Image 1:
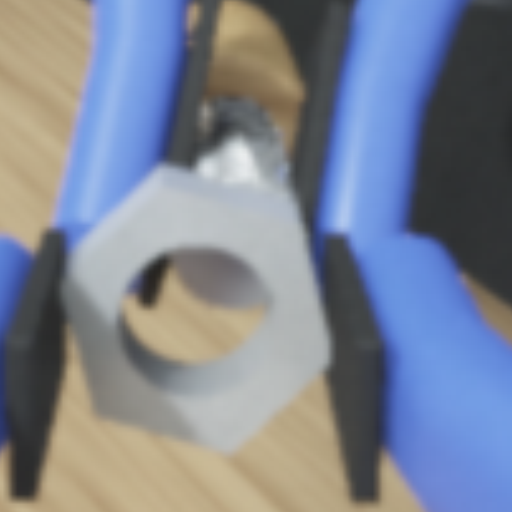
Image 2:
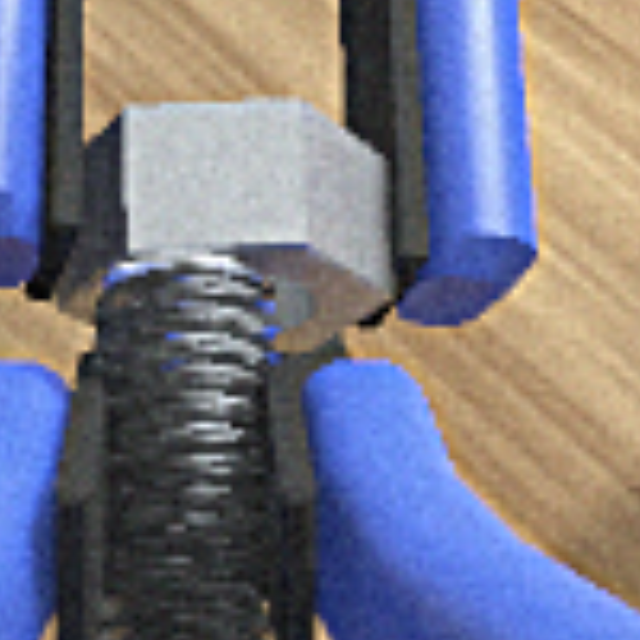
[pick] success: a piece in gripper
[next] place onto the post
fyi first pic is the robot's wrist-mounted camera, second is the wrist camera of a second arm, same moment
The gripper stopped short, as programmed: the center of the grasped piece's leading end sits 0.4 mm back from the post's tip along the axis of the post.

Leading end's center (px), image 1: (194, 291)
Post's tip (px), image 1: (236, 246)
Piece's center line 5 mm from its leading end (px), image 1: (195, 308)
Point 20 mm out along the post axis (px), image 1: (243, 327)
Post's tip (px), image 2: (184, 287)
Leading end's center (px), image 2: (223, 307)
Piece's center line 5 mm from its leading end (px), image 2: (222, 223)
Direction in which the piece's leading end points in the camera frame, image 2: [0.01, 0.93, -0.38]
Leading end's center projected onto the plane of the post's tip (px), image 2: (223, 314)
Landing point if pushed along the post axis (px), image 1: (194, 289)
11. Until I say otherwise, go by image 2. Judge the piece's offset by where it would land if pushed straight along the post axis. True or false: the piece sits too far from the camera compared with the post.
True
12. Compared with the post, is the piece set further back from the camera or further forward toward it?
Further back
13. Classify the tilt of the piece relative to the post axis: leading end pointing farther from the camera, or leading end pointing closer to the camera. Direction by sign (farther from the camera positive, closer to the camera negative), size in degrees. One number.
1.7
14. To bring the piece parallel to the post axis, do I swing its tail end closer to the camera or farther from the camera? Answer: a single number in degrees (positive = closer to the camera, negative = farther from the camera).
-1.7
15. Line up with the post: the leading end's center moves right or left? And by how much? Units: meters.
Left, 0.0021 m
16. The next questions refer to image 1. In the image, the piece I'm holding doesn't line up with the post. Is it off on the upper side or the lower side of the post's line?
lower
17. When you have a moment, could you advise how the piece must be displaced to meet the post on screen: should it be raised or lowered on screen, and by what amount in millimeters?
Raised, 3.1 mm
